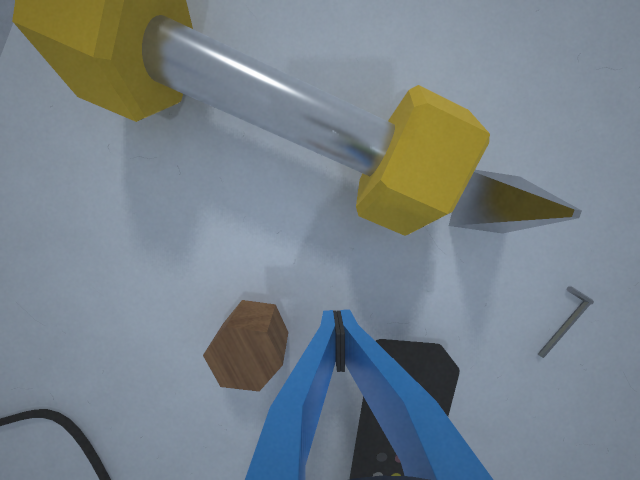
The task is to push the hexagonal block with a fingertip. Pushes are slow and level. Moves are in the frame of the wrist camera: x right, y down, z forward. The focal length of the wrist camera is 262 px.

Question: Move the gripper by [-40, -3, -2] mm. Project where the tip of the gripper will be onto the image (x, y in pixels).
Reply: [264, 322]

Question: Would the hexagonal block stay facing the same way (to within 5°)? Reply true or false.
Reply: false
